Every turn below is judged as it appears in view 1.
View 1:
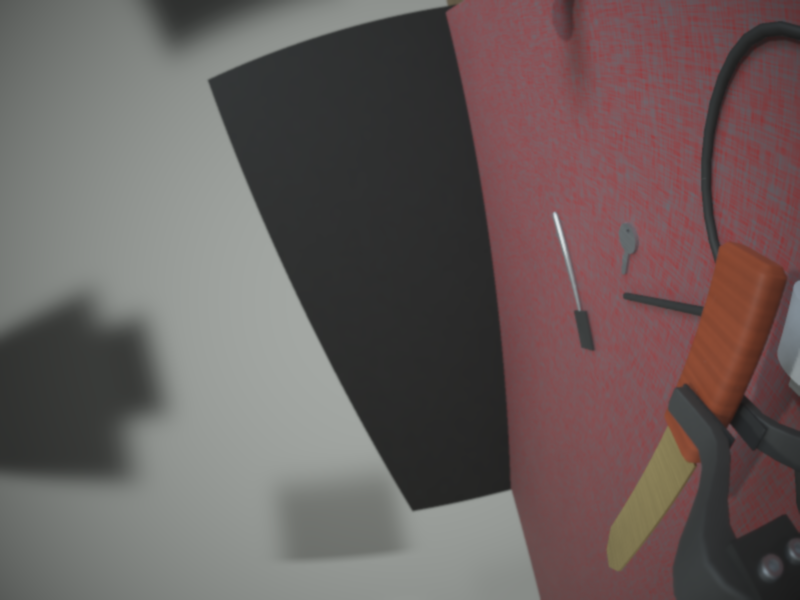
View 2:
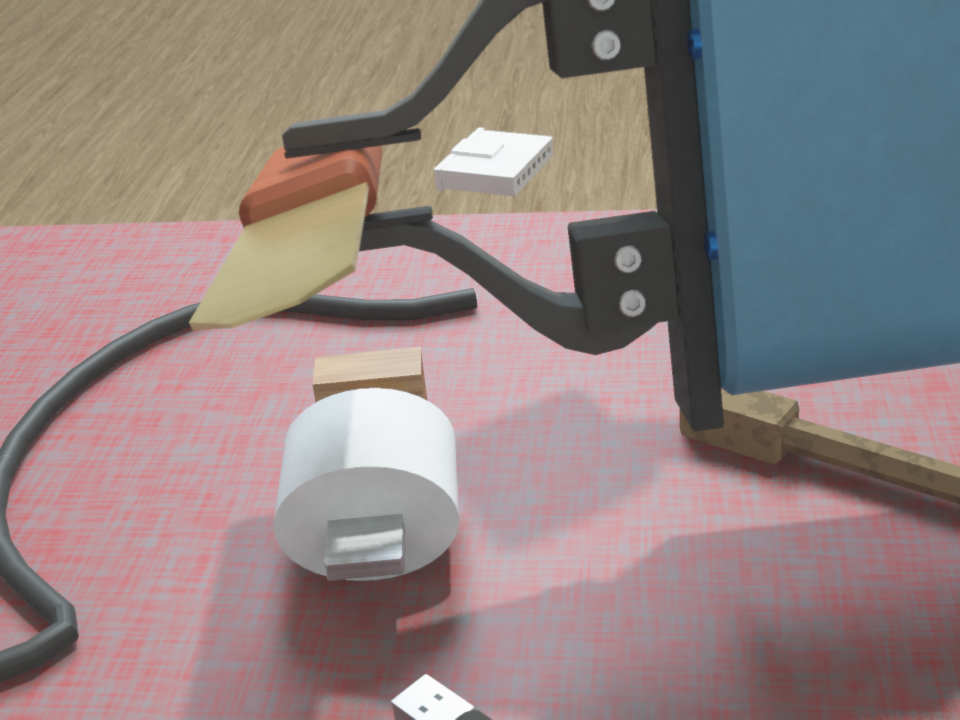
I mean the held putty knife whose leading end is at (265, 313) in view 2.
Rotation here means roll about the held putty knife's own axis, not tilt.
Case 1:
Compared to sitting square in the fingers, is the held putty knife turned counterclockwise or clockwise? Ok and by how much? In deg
12° clockwise

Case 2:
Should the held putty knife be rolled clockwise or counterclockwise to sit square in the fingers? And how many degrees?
12° counterclockwise
